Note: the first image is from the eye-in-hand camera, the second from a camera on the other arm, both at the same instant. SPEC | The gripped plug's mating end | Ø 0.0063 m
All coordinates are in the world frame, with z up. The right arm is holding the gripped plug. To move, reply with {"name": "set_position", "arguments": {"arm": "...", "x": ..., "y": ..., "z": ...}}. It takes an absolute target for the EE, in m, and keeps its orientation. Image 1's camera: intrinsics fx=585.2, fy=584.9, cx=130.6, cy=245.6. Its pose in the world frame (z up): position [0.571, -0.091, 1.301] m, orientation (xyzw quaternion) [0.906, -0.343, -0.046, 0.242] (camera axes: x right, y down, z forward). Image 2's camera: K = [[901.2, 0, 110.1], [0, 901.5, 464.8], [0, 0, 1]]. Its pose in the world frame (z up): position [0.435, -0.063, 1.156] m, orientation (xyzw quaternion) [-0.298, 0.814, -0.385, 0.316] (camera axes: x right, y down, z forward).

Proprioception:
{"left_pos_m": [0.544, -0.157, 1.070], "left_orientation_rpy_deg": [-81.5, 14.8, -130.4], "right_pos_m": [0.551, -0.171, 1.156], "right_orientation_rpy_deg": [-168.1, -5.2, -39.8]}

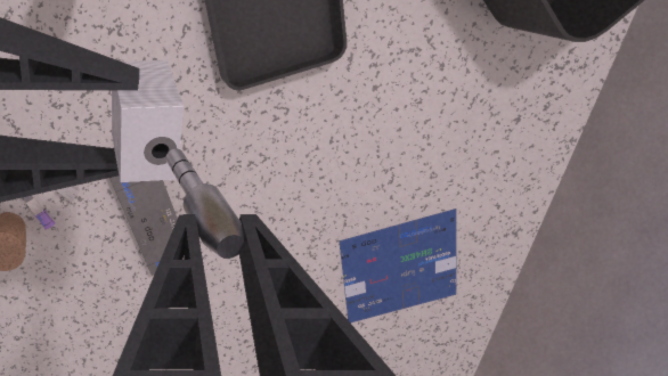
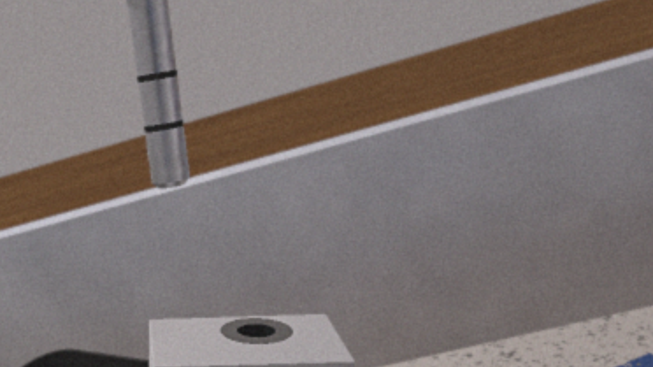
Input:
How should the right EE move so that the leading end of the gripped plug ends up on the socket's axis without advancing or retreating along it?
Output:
{"name": "set_position", "arguments": {"arm": "right", "x": 0.542, "y": -0.183, "z": 1.152}}
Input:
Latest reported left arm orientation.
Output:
[-81.5, 14.8, -130.4]
